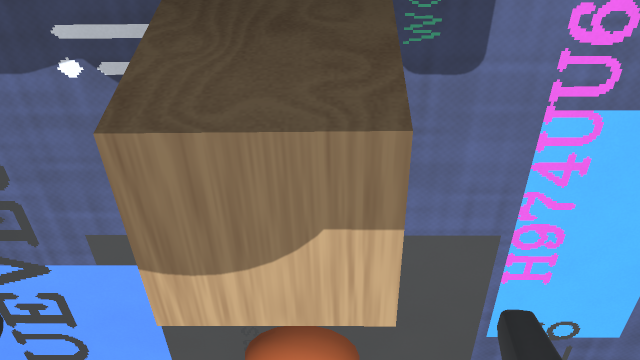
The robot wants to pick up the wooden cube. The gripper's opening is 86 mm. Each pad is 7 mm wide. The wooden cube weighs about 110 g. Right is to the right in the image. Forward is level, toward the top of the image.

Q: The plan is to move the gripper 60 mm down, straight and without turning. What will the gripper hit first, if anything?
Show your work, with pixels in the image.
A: Path of the gripper's tip: (247, 316) to (274, 116)
Height above the table: 79 mm to 19 mm
Nothing is in the way.
Answer: Nothing
